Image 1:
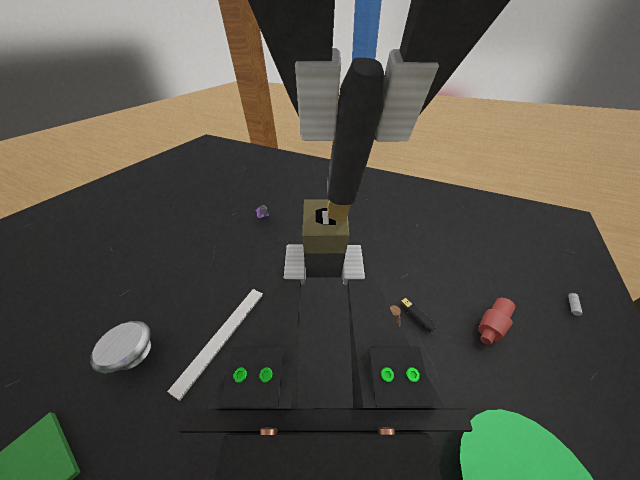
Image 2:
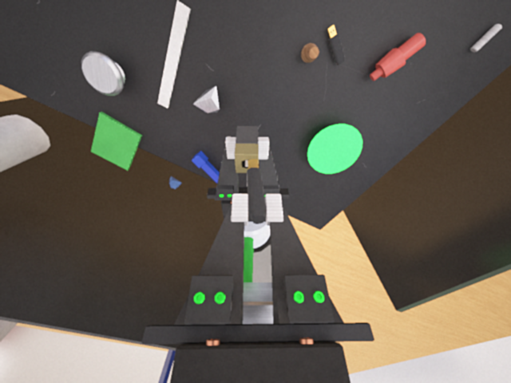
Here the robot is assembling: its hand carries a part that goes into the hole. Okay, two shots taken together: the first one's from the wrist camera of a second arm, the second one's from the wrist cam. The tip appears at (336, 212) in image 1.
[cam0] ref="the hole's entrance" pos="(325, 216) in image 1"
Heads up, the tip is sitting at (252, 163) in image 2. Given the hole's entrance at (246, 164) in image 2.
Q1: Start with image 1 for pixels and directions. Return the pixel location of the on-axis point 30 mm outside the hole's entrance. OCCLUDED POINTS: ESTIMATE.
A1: (328, 149)
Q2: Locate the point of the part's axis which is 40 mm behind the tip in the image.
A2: (358, 110)
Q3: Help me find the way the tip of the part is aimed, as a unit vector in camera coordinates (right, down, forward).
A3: [-0.08, 0.54, 0.83]
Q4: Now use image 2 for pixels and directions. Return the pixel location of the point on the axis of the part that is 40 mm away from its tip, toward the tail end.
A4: (257, 206)
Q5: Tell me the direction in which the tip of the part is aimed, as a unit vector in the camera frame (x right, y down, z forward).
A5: [-0.08, -0.76, 0.64]
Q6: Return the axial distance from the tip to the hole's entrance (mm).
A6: 0 mm
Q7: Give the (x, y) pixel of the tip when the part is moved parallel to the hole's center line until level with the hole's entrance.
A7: (252, 162)
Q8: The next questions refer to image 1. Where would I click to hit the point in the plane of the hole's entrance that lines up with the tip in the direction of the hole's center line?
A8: (336, 213)
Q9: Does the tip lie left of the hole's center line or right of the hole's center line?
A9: Right
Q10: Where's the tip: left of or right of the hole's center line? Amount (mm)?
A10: Right, 4 mm
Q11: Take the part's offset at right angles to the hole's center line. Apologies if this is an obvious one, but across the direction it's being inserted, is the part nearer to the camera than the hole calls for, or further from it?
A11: further
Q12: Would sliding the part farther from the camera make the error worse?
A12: Yes
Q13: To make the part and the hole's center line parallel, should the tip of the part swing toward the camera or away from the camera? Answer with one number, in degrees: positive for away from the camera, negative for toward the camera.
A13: 0
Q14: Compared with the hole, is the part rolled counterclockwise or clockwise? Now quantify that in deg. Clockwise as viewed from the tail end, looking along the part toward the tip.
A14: 0°
